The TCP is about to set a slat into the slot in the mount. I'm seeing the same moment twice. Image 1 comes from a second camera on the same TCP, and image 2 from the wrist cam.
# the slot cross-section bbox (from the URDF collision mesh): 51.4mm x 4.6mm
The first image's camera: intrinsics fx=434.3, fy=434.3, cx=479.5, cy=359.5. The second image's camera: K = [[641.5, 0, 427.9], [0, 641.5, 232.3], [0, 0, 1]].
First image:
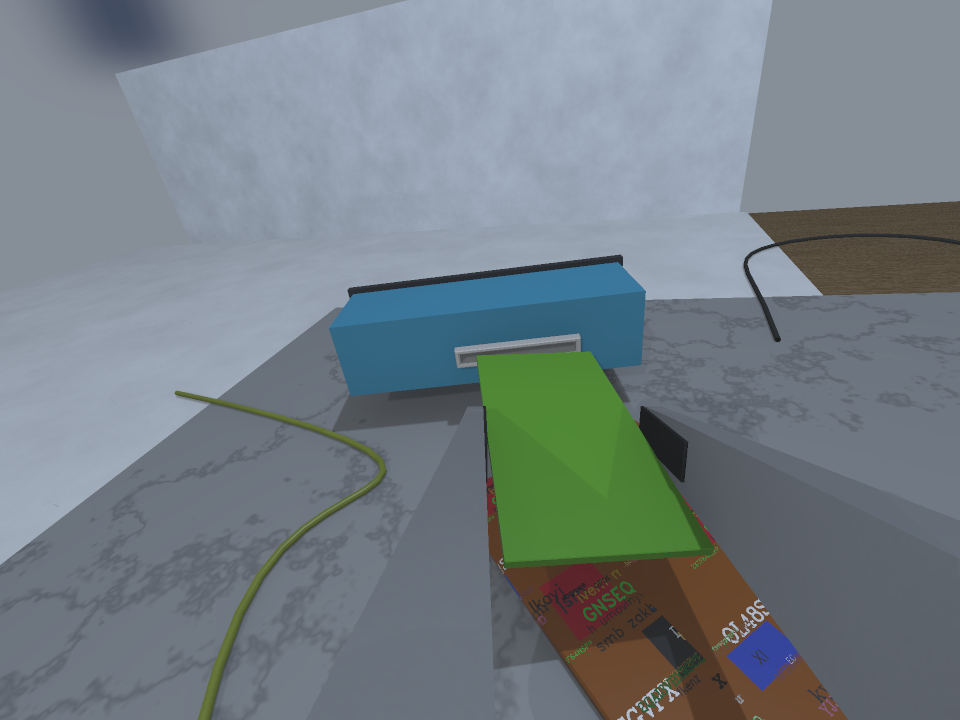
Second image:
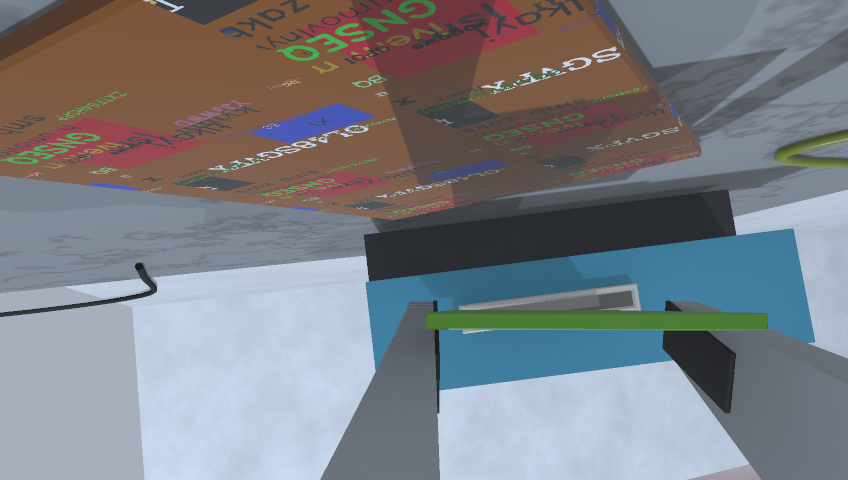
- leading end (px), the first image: (533, 355)
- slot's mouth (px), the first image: (517, 353)
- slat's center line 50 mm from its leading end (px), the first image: (561, 427)
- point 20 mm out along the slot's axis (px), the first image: (521, 377)
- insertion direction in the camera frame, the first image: [0.00, -0.48, 0.88]
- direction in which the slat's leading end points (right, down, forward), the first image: [-0.07, -0.48, 0.87]
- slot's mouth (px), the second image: (550, 308)
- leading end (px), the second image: (532, 314)
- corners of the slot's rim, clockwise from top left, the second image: (466, 311), (631, 290), (634, 305), (468, 326)
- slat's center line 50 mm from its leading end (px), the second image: (552, 316)
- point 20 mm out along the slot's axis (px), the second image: (564, 308)
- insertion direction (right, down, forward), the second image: [0.00, 0.12, 0.99]
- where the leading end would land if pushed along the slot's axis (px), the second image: (529, 314)
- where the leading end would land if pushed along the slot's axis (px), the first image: (532, 350)
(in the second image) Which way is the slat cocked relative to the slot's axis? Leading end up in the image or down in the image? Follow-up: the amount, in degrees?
0 degrees
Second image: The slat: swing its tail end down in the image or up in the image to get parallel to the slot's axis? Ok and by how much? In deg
0 degrees
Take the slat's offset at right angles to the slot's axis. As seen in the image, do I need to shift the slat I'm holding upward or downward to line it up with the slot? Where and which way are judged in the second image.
upward
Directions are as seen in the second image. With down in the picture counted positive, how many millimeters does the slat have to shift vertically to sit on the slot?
-1.8 mm
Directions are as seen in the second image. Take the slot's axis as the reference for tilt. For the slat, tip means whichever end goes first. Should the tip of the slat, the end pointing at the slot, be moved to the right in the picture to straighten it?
No
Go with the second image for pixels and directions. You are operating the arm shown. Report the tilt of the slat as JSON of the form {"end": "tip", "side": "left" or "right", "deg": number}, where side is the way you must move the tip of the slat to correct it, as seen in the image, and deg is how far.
{"end": "tip", "side": "left", "deg": 4}
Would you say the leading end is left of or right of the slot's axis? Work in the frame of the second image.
left
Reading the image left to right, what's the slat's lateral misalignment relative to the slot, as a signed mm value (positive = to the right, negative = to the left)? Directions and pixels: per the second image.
-6.4 mm
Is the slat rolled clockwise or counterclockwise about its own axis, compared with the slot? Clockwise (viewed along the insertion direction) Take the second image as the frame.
clockwise
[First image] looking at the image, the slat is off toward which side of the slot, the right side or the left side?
the right side
